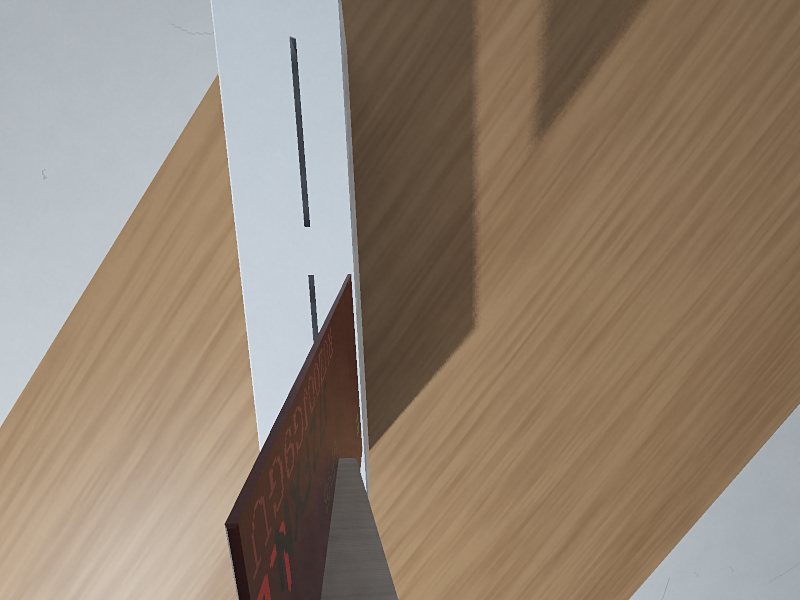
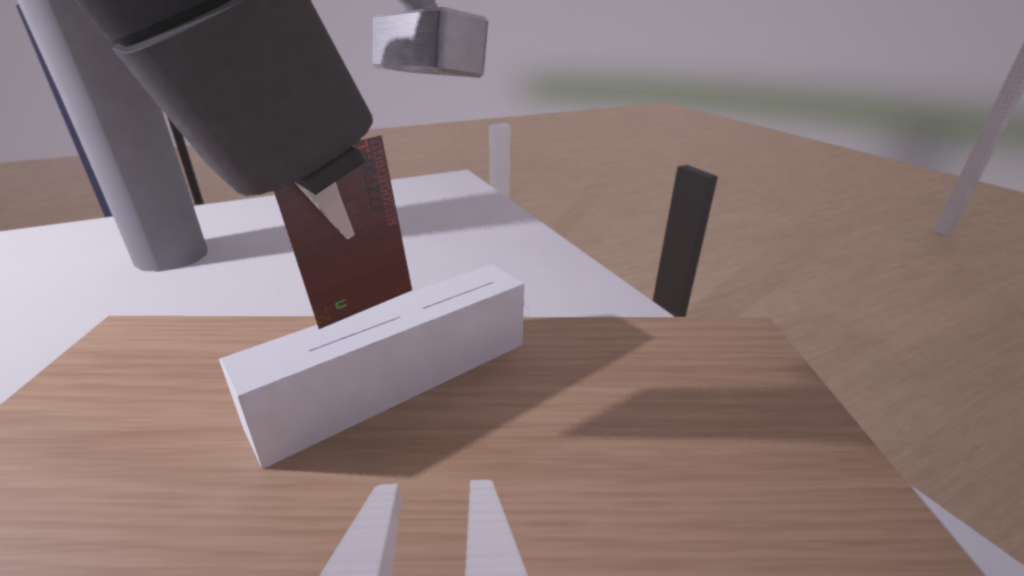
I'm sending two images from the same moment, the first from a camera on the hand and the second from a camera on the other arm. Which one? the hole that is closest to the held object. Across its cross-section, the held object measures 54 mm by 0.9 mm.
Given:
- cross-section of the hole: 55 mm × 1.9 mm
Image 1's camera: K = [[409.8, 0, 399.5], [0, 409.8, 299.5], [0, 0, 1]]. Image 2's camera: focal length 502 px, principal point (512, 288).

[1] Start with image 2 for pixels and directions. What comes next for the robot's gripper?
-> Tilt the held object's tail end 5 degrees right, pivoting on its tip. Shift the held object 7.6 mm left and 11.8 mm to the far side. Then push it straight in.
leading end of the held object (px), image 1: (355, 366)
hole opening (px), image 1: (317, 355)
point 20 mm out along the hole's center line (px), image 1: (309, 377)
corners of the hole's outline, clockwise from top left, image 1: (308, 276), (314, 276), (325, 429), (320, 429)
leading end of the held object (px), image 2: (367, 309)
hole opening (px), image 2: (357, 333)
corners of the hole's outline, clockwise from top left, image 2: (309, 349), (399, 316), (400, 317), (310, 351)
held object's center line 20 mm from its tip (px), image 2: (359, 276)
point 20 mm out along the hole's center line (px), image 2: (352, 303)
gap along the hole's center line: 22.1 mm
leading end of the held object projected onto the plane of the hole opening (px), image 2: (373, 342)
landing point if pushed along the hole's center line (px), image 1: (357, 344)

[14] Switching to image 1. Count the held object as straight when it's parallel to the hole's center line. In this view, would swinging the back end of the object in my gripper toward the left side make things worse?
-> Yes

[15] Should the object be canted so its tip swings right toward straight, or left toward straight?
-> Left

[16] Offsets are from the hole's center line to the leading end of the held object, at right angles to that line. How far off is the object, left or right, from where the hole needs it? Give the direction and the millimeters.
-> 12.2 mm right
